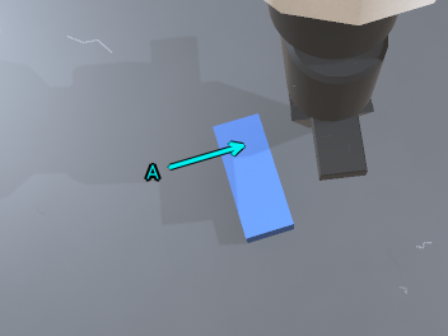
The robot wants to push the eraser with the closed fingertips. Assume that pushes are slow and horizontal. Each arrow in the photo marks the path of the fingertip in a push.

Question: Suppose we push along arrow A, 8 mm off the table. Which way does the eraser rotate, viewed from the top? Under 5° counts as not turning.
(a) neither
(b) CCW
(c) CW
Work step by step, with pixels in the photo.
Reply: The push goes from (170, 167) to (241, 145).
In the photo, it goes mostly right.
The center of mass is at (253, 177).
The push's line passes above the center of mass.
Pushing right, above the center of mass, turns it clockwise.
Answer: c
